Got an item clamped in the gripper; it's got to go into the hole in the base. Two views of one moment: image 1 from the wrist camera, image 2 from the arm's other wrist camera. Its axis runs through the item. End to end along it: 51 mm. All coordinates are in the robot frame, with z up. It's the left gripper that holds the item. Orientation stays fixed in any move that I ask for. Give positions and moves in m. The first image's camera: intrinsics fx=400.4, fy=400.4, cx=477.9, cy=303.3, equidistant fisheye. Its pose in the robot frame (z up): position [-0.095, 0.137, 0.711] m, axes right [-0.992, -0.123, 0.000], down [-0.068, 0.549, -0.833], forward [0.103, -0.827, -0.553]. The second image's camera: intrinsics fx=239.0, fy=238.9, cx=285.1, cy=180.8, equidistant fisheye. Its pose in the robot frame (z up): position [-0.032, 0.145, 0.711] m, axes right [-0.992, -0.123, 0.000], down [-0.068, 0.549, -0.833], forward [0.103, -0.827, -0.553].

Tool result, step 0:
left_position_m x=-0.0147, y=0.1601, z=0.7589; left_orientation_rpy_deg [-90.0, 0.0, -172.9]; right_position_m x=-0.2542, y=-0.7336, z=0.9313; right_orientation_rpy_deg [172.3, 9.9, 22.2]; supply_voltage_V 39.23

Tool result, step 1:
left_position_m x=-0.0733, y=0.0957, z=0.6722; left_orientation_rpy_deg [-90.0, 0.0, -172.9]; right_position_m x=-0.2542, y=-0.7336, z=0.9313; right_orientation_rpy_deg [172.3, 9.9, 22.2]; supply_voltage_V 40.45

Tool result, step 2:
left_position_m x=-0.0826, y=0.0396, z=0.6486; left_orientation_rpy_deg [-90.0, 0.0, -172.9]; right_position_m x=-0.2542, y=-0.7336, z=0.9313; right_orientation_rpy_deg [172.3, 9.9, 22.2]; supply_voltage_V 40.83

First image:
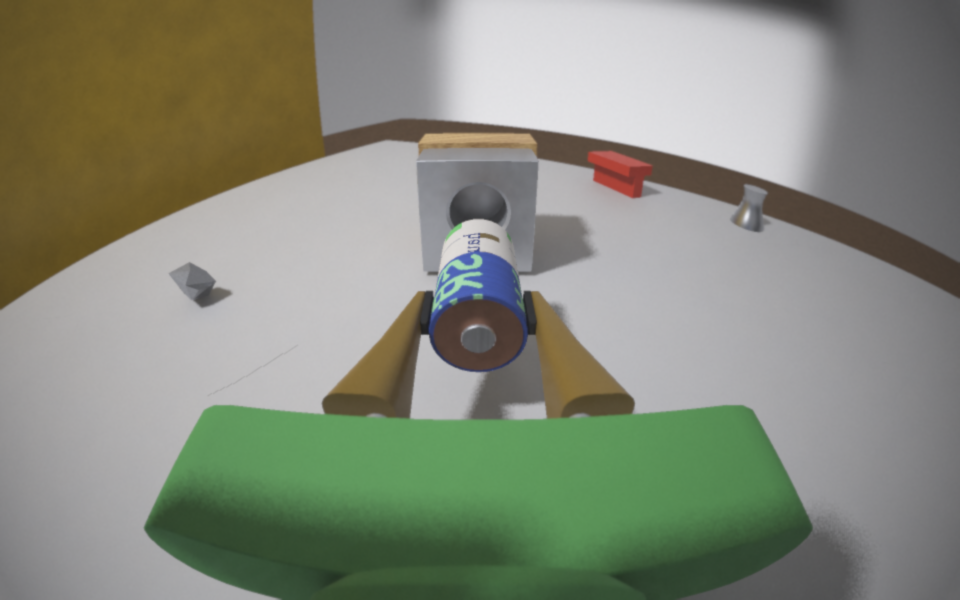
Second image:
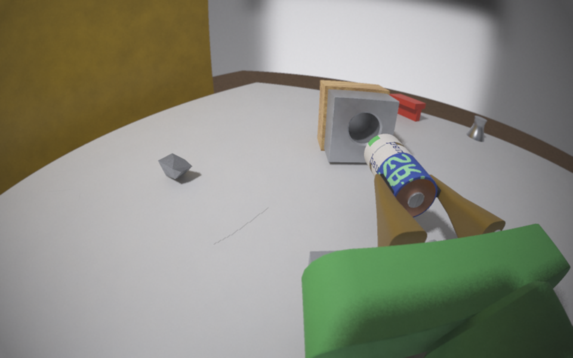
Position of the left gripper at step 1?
x=-0.0733, y=0.0957, z=0.6722
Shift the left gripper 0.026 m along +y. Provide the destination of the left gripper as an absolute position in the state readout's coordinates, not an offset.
x=-0.0826, y=0.0656, z=0.6486
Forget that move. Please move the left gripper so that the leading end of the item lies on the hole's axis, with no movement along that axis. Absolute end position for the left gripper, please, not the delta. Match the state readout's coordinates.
x=-0.0826, y=0.0396, z=0.6486
